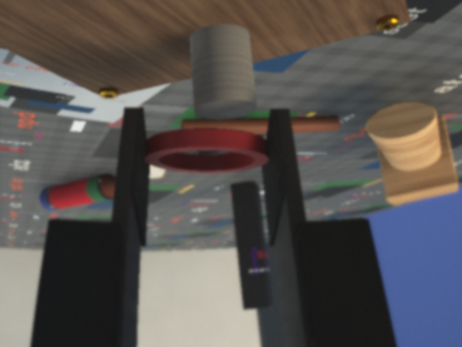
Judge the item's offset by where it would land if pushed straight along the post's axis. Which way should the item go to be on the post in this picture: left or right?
right
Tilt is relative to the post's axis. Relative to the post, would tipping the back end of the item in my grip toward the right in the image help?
Yes
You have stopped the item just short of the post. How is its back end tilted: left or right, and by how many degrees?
Left, 4°
